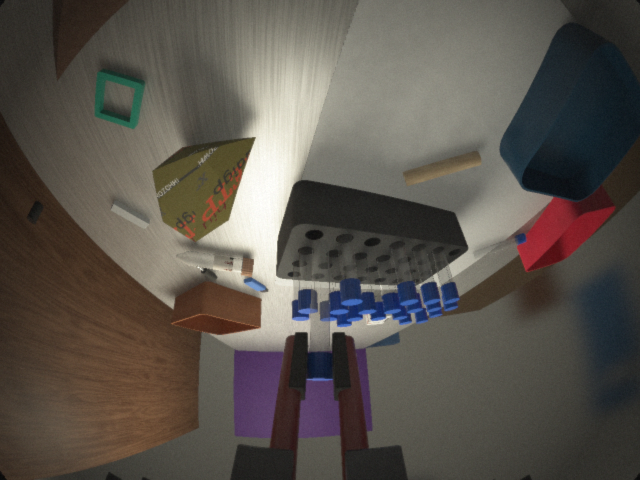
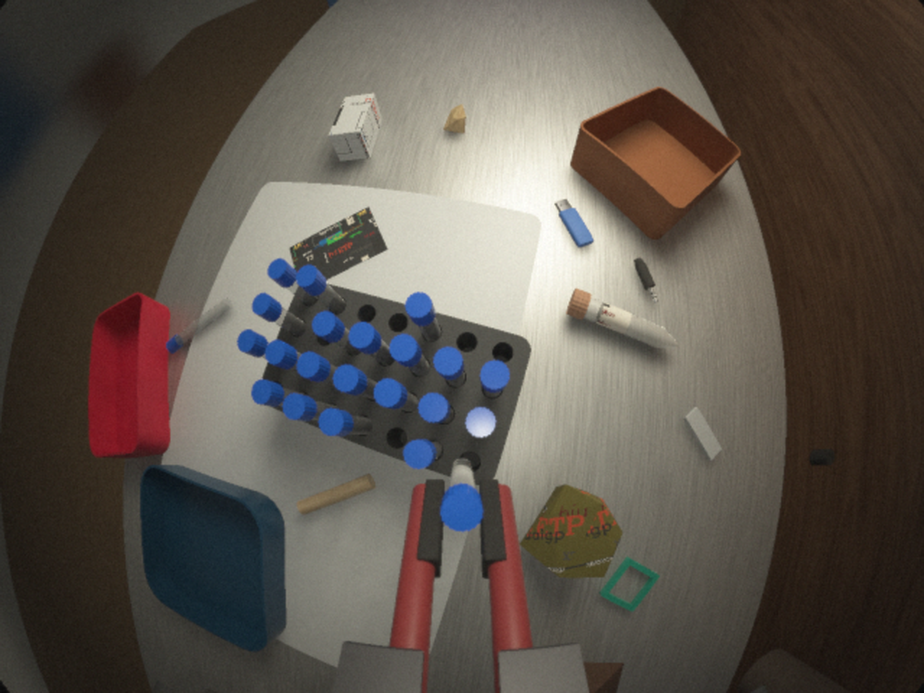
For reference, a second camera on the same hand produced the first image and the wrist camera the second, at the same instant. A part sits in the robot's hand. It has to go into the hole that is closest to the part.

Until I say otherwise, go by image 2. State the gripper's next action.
Tilt the part's tail end 3° left and 5° up in the image, pivoting on its leading end. Shift the part 4.1 mm right and 2.4 mm up in the image. Then push it straight in.
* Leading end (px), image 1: (320, 244)
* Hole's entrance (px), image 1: (314, 234)
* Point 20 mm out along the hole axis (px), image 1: (315, 259)
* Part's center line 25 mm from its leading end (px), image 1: (320, 276)
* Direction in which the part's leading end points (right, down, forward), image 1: [0.00, -0.80, 0.60]
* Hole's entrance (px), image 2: (469, 462)
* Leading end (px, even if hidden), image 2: (462, 467)
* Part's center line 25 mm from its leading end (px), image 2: (462, 475)
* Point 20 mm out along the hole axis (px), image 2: (468, 464)
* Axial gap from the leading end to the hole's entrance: 9.4 mm
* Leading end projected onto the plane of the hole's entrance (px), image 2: (462, 466)
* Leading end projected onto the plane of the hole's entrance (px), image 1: (319, 232)
